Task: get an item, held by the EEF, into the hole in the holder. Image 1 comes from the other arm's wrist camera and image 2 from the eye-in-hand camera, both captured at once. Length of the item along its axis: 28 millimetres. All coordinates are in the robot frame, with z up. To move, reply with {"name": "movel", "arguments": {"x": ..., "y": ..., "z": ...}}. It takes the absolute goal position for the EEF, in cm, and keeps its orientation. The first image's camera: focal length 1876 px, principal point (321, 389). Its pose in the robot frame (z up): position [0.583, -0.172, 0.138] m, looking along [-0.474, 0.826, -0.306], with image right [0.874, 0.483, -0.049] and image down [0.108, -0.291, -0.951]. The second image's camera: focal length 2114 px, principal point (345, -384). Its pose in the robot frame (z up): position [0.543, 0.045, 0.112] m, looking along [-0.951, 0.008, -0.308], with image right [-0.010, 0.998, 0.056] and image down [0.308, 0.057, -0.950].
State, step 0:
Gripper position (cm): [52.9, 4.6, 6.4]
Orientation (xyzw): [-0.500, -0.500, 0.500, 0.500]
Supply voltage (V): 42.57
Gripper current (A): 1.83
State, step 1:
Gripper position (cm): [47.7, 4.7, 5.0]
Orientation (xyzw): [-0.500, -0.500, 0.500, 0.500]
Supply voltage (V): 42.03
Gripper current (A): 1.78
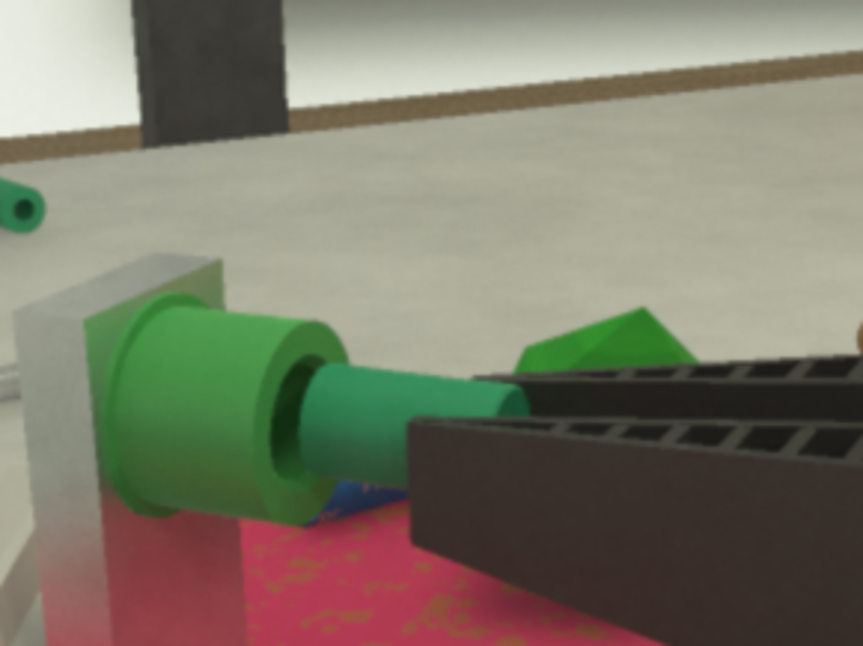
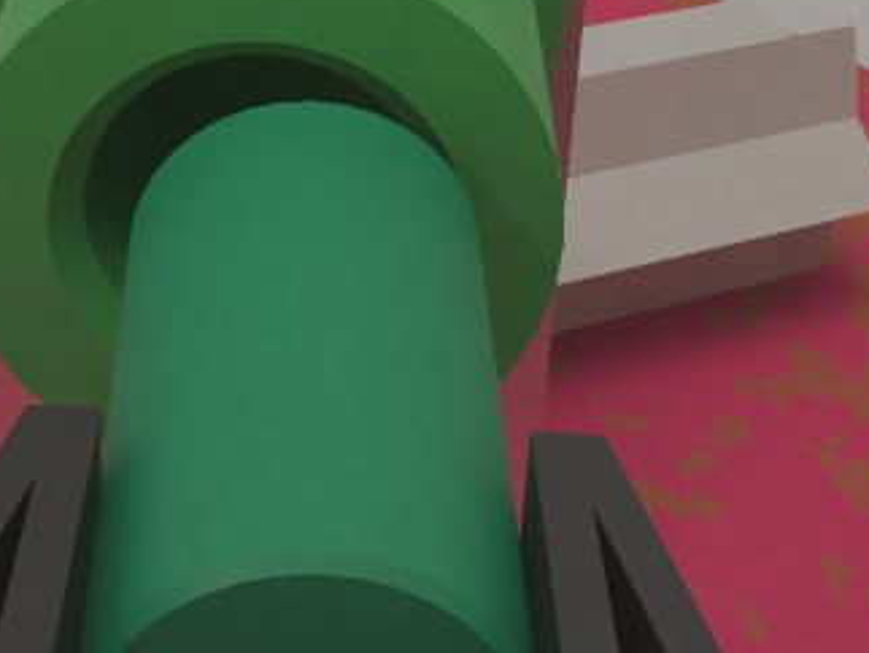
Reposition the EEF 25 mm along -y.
{"name": "movel", "arguments": {"x": 47.7, "y": 2.2, "z": 5.0}}
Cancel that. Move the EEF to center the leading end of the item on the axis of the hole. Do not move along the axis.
{"name": "movel", "arguments": {"x": 47.7, "y": 4.5, "z": 5.0}}
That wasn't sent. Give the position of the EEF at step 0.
[52.9, 4.6, 6.4]
